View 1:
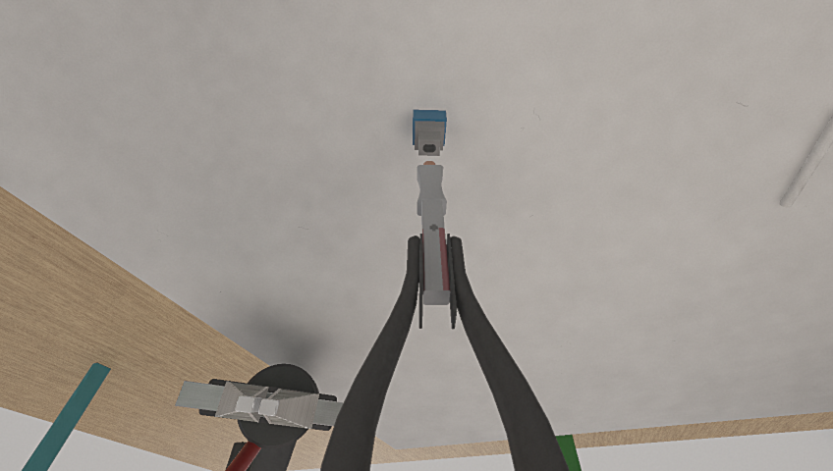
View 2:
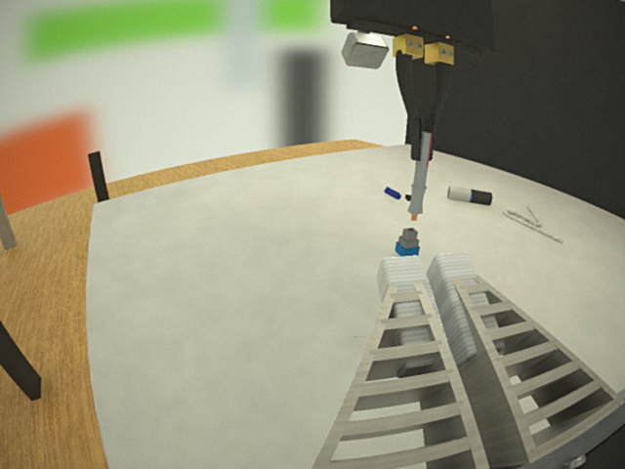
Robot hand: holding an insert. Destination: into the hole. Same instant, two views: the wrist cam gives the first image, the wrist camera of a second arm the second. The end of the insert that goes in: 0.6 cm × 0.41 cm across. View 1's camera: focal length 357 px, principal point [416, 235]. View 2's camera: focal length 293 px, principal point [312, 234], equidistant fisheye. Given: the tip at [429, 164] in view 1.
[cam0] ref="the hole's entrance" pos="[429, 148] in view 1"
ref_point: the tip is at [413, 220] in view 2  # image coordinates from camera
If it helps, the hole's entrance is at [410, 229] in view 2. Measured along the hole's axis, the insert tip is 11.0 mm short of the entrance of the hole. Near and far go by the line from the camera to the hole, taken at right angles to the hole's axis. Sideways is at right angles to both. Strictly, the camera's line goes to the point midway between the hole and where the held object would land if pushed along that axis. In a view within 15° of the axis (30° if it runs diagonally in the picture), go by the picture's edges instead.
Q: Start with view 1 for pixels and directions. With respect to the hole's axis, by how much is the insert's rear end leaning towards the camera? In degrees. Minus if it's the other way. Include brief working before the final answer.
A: If it were straight, the insert would be seen about 34° from end-on
It's seen about 33° from end-on
Its rear end leans 34 - 33 = 1° towards the camera, so its tip points away from the camera
Answer: 1
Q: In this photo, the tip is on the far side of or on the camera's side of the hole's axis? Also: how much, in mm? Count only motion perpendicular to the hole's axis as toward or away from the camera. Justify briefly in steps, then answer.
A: View 1: tip at [429, 164], hole at [429, 148]
View 2: tip at [413, 220], hole at [410, 229]
Let g be the gap along the axis, d the offset away from view 1's camera, and s the offset to the right in view 1
s ≈ -0.2 mm
In view 1 it looks 7.6 mm out along the axis: 0.53 g + 0.85 d = 7.6
In view 2 it looks 9.3 mm out along the axis: 0.91 g - 0.32 d + 0.28 s = 9.3
Solving: g = 11.0 mm, d = 2.1 mm
Answer: 2.1 mm to the far side
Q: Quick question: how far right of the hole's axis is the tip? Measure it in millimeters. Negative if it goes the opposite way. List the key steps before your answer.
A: Tip at [429, 164], hole at [429, 148]
Gap along the axis ≈ 11.0 mm
Pushed straight in, it lands at [429, 152]
Its miss has a component of 0.4 px left
Scale that way ≈ 1.98 px/mm
Offset = 0.4 / 1.98 = 0.2 mm
Answer: -0.2
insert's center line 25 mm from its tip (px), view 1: [431, 196]
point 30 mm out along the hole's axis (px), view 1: [430, 185]
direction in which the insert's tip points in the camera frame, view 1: [0.00, -0.70, 0.72]
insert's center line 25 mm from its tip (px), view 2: [417, 193]
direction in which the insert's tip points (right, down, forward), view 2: [-0.02, 0.90, 0.44]
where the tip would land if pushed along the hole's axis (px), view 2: [411, 230]
